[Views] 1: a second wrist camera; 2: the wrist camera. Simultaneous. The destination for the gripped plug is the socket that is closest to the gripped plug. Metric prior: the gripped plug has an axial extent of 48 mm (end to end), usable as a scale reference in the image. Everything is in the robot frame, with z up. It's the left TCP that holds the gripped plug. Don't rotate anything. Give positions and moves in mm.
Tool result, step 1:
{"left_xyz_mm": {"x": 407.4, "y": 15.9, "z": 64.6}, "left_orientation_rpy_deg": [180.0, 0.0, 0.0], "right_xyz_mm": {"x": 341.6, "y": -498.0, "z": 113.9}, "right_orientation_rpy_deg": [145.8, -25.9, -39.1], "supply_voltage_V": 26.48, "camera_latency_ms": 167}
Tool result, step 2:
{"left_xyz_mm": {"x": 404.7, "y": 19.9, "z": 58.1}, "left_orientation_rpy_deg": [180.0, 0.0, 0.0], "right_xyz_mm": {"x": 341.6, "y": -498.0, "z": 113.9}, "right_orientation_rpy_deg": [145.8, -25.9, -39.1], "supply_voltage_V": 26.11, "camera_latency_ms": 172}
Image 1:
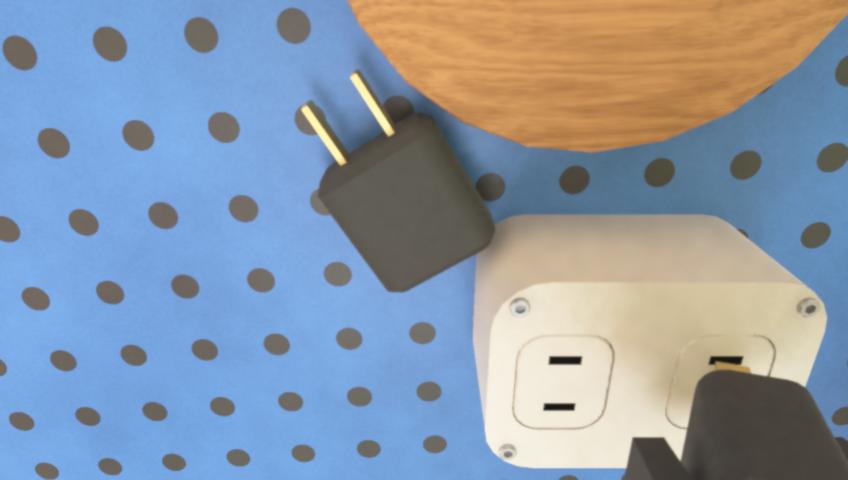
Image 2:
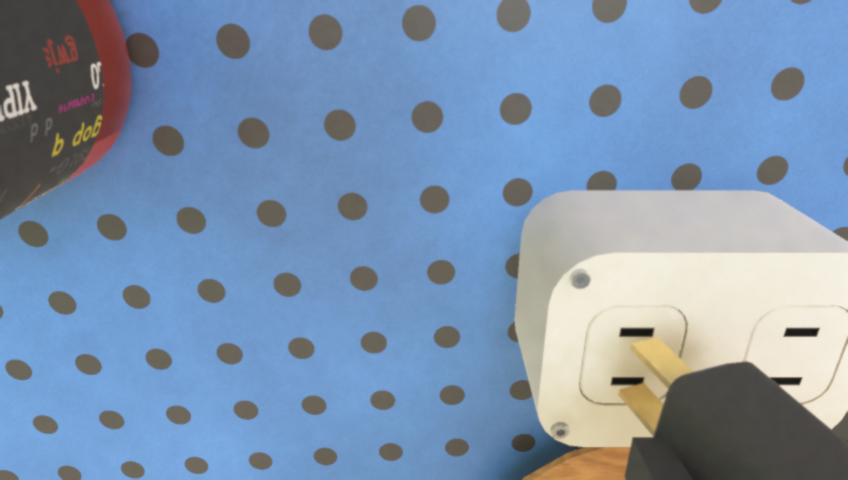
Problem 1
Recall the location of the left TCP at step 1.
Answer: {"x": 407.4, "y": 15.9, "z": 64.6}
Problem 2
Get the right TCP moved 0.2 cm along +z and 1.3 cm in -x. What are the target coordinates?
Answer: {"x": 328.6, "y": -498.0, "z": 115.9}
